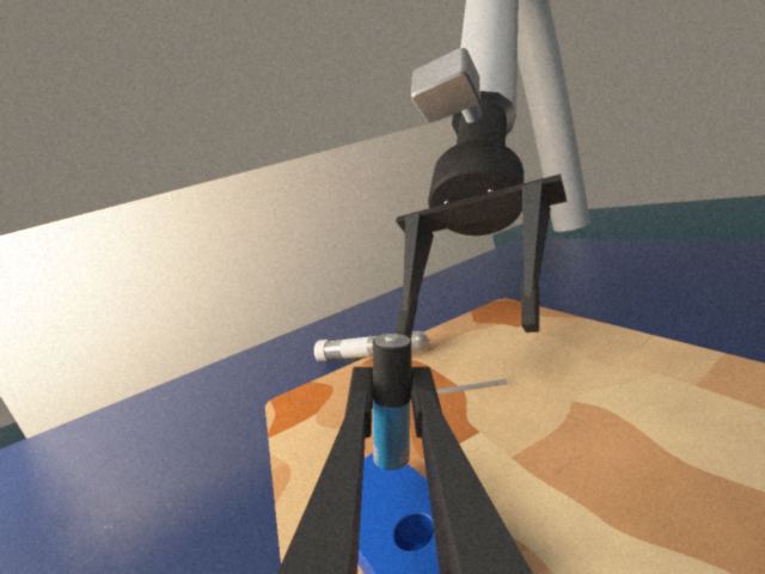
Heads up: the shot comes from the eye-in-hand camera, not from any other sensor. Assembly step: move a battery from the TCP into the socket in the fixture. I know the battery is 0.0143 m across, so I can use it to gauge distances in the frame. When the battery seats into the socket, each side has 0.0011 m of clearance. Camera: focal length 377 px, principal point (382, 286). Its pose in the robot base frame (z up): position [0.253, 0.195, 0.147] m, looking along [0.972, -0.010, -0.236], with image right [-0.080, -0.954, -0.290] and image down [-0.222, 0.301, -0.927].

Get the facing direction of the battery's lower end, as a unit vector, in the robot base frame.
[0.02, 0.29, -0.96]
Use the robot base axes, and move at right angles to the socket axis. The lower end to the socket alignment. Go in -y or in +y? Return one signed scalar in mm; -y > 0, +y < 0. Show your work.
Move right ≈ -1.1 mm, along [0.12, -0.99, 0.00]
Move away from the camera ≈ -5.7 mm, along [0.99, 0.12, 0.00]
y: -1.1 × -0.99 + -5.7 × 0.12 = 0.4 mm
Answer: -0.4
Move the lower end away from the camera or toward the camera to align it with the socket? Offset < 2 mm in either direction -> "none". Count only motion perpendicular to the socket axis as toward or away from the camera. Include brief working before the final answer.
Lower end at (391, 458), socket at (413, 530)
Gap along the axis ≈ 30.3 mm
Pushed straight in, it lands at (412, 518)
Its miss has a component of 11.6 px away from the camera
Scale that way ≈ 2.06 px/mm
Offset = 11.6 / 2.06 = 5.6 mm
Answer: Toward
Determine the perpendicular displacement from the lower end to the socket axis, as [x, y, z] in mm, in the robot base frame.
[-5.7, 0.4, 0.0]
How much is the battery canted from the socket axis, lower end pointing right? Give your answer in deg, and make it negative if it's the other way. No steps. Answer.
-17
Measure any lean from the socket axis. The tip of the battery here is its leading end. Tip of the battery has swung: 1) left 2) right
1
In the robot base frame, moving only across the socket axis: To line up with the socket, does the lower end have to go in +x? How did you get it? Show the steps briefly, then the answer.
Move right ≈ -1.1 mm, along [0.12, -0.99, 0.00]
Move away from the camera ≈ -5.7 mm, along [0.99, 0.12, 0.00]
x: -1.1 × 0.12 + -5.7 × 0.99 = -5.8 mm
Answer: No
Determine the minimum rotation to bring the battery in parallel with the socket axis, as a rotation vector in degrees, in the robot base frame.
[-17, 1, 0]
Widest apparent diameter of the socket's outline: 42 px
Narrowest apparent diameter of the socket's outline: 35 px
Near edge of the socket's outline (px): (419, 548)
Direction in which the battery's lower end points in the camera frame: [0.00, 0.97, 0.25]
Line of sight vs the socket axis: 44°
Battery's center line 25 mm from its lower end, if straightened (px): (372, 404)
